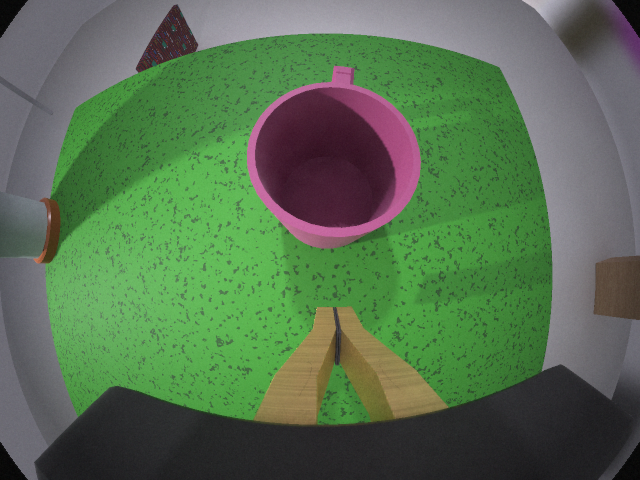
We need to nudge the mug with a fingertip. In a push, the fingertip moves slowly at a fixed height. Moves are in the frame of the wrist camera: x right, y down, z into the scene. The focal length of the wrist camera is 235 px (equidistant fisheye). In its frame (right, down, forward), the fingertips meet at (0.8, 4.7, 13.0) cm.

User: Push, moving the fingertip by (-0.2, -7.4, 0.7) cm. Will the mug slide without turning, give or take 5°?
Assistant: Yes
